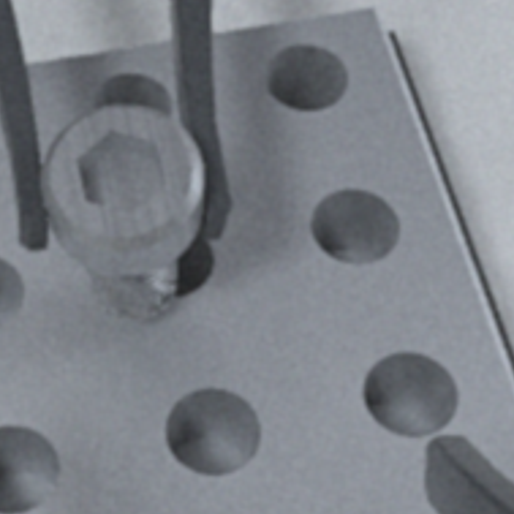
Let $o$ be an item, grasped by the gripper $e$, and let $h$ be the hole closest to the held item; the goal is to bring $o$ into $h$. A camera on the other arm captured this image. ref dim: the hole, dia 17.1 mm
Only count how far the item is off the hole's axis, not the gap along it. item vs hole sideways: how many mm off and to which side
6.4 mm, left

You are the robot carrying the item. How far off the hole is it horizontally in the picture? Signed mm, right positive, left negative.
-6.4 mm

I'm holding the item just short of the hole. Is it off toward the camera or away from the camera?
It's off toward the camera.

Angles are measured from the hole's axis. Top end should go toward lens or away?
away

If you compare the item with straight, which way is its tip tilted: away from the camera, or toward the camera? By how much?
Away from the camera, 8 degrees

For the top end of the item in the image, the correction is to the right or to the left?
right
